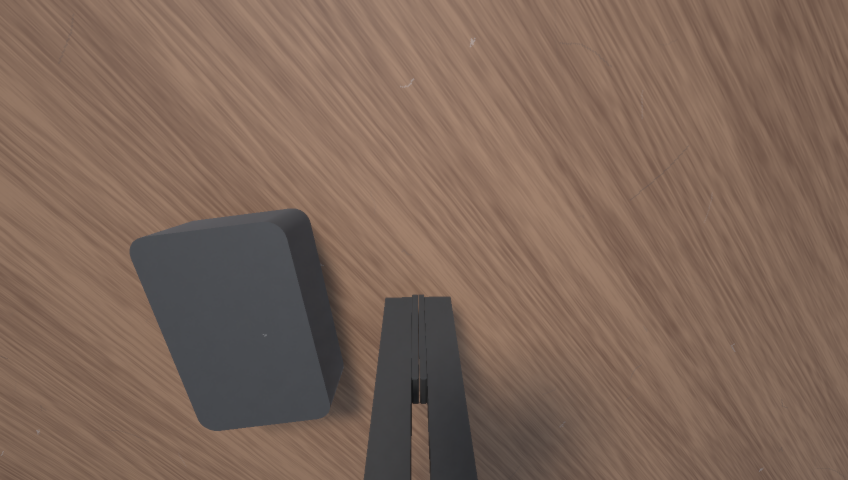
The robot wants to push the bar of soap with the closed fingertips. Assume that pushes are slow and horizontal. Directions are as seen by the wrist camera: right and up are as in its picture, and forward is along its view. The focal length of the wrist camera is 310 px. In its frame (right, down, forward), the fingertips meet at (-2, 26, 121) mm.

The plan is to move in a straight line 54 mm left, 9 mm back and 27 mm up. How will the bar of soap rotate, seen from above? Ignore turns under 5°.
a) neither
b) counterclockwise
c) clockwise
b
